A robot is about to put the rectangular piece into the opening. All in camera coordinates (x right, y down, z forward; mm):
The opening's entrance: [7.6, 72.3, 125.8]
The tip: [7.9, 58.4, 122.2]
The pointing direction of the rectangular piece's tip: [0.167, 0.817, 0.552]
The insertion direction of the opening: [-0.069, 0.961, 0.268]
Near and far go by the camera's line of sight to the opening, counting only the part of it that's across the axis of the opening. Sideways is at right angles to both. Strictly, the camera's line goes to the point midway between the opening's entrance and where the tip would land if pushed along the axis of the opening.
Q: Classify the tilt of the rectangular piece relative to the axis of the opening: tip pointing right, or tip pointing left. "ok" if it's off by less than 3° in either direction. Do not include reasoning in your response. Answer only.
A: Right
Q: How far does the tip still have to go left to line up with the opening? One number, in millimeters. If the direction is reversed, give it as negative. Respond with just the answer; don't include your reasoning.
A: -1
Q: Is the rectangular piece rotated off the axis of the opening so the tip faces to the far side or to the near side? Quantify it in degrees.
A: Far side, 20.3°
